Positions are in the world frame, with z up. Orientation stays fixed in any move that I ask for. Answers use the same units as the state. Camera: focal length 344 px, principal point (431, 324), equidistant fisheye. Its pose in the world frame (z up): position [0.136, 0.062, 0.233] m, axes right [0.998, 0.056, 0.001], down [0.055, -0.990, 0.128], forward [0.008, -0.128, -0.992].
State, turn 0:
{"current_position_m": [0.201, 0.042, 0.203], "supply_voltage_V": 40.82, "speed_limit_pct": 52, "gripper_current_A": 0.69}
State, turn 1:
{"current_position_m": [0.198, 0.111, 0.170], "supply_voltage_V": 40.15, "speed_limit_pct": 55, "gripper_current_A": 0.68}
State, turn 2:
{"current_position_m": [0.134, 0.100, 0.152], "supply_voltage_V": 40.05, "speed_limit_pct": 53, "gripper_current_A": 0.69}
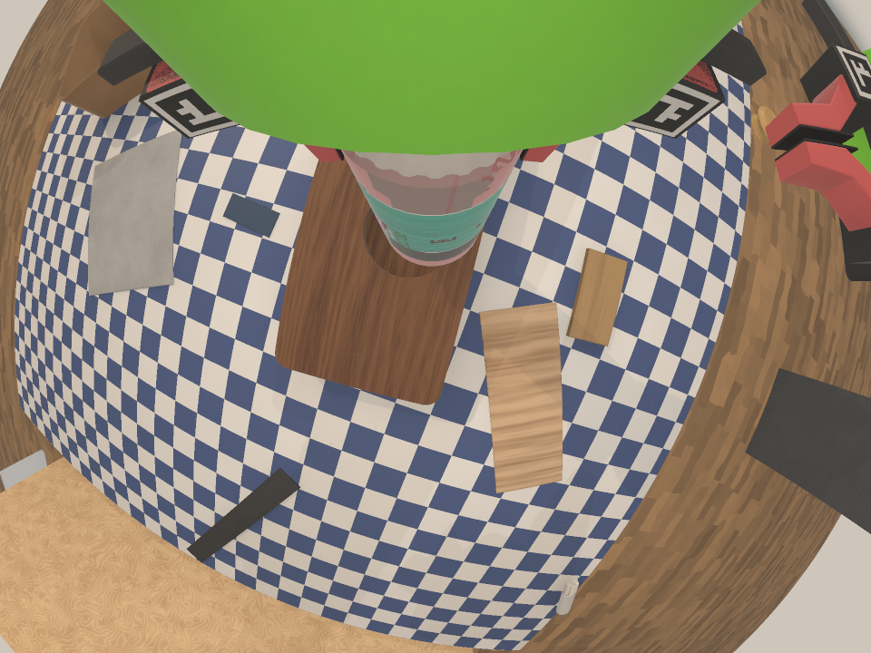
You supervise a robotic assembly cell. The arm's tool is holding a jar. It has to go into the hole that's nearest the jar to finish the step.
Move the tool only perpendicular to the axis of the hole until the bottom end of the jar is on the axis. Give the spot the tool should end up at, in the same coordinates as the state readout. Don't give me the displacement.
[0.122, 0.098, 0.152]

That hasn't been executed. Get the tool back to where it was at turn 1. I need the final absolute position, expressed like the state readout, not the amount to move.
[0.198, 0.111, 0.170]
